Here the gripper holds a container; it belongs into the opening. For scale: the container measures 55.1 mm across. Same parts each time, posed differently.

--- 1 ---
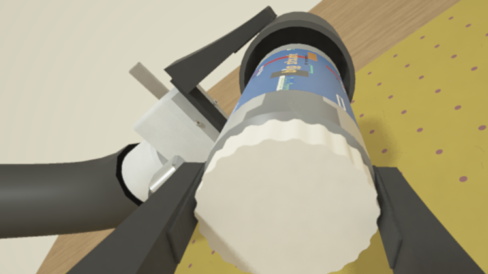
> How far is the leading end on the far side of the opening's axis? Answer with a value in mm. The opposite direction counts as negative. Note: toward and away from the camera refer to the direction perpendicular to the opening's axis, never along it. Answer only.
3.6

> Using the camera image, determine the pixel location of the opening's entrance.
(297, 85)

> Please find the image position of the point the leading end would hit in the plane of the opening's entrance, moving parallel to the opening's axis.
(297, 91)

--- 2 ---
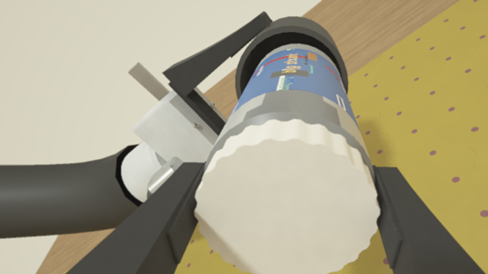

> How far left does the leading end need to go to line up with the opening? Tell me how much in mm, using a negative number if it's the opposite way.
3.5

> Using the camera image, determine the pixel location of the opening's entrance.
(291, 89)

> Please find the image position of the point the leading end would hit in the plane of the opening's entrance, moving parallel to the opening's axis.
(297, 89)

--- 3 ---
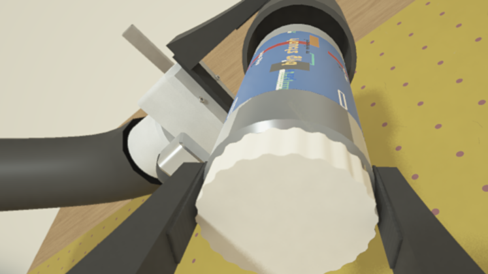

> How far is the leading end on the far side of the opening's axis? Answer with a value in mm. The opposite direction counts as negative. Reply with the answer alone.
1.9

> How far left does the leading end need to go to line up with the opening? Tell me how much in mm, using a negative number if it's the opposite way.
-0.2

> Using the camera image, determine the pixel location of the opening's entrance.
(299, 64)

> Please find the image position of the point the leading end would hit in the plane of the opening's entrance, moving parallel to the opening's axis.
(298, 67)

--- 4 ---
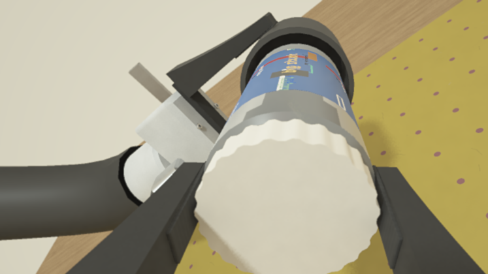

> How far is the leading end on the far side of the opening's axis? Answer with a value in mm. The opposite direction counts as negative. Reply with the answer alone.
0.0

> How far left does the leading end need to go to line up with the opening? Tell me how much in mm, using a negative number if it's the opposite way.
0.0

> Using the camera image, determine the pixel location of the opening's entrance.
(297, 90)

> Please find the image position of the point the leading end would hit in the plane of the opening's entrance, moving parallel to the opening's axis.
(297, 90)

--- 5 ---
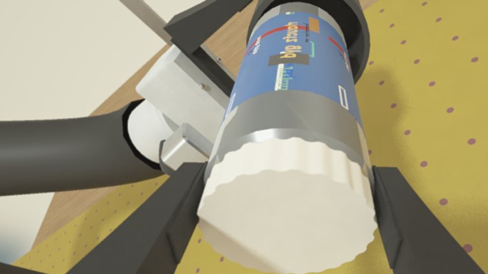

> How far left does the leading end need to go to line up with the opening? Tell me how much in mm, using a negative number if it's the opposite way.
-6.0

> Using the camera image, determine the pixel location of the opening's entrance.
(307, 53)

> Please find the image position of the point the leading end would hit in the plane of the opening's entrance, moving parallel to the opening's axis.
(297, 52)
